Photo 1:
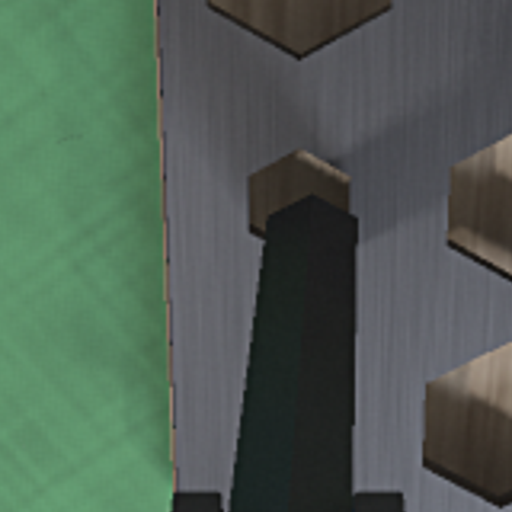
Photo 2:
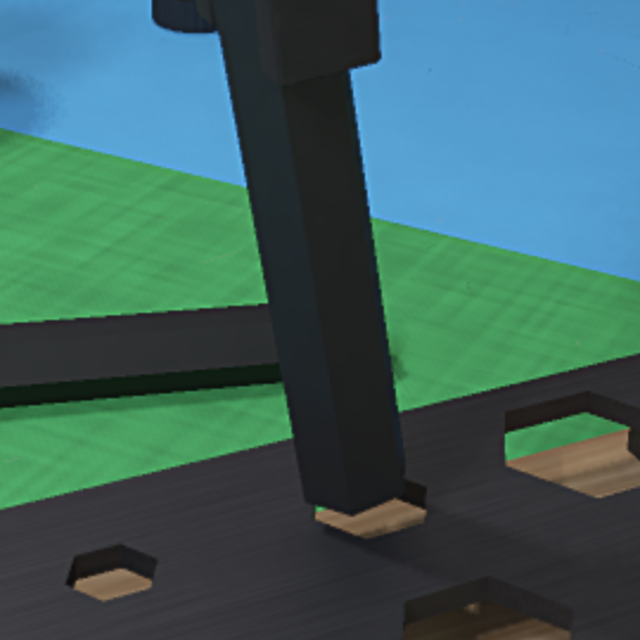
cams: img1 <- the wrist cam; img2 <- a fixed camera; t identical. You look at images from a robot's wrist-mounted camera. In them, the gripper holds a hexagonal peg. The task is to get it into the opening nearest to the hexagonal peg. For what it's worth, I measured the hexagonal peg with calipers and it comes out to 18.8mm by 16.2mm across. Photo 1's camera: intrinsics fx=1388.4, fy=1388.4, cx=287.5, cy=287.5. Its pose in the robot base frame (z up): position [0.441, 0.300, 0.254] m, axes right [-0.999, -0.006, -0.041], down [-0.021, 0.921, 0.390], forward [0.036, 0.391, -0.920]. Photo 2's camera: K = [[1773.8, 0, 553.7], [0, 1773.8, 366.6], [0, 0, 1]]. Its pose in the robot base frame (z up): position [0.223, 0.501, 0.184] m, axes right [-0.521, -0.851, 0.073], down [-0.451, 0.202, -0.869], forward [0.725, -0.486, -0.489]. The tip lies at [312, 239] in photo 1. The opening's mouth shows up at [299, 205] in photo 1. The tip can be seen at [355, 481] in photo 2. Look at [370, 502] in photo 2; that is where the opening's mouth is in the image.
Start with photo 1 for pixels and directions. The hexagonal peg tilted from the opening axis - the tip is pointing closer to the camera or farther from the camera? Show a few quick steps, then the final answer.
If it were straight, the hexagonal peg would be seen about 21° from end-on
It's seen about 30° from end-on
Its back end leans 30 - 21 = 9° farther from the camera, so its tip points closer to the camera
Answer: Closer
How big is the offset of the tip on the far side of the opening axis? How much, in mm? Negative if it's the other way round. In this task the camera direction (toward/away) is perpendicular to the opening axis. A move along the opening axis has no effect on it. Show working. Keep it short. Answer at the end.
Photo 1: tip at [312, 239], opening at [299, 205]
Photo 2: tip at [355, 481], opening at [370, 502]
Let g be the gap along the axis, d the offset away from photo 1's camera, and s the offset to the right in photo 1
s ≈ 2.9 mm
In photo 1 it looks 5.9 mm out along the axis: 0.34 g + 0.94 d - 0.02 s = 5.9
In photo 2 it looks 3.3 mm out along the axis: 0.83 g - 0.22 d - 0.51 s = 3.3
Solving: g = 6.8 mm, d = 3.9 mm
Answer: 3.9
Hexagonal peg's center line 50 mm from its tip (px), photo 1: [300, 407]
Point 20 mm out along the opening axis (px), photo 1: [295, 244]
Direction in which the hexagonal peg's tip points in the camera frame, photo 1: [0.05, -0.53, 0.85]
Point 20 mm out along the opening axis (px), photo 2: [372, 401]
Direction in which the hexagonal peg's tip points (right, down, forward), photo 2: [0.07, 0.83, 0.55]
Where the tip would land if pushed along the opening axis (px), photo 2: [355, 515]
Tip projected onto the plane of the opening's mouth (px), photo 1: [313, 226]
